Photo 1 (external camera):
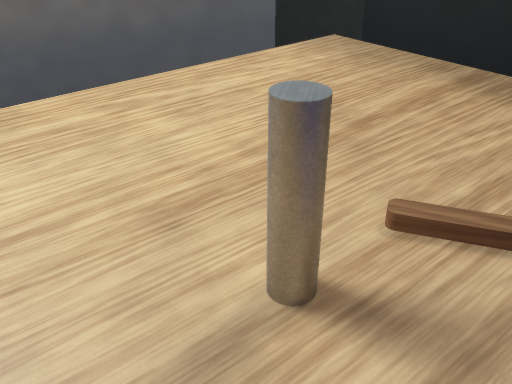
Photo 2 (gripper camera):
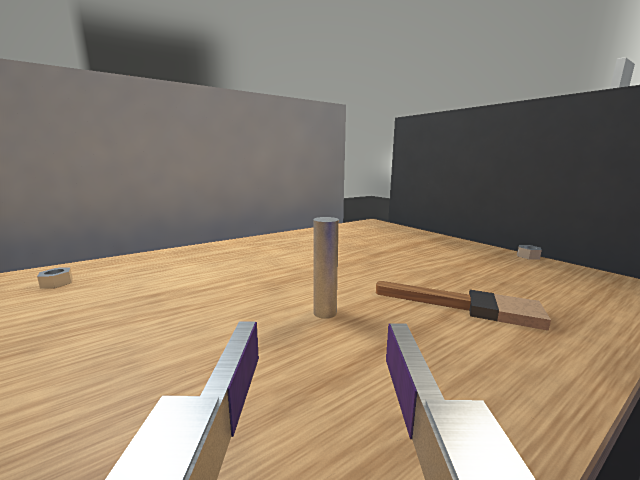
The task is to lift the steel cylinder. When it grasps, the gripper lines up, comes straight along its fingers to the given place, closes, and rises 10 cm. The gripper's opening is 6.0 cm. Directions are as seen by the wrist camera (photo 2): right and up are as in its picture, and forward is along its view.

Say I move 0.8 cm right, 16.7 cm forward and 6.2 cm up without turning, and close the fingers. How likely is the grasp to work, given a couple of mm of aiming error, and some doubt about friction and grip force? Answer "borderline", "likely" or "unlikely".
likely

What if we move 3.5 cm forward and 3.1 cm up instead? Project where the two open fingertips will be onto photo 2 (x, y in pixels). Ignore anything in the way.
(270, 267) and (373, 268)

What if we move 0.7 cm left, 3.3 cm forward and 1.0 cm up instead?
(257, 304) and (362, 305)
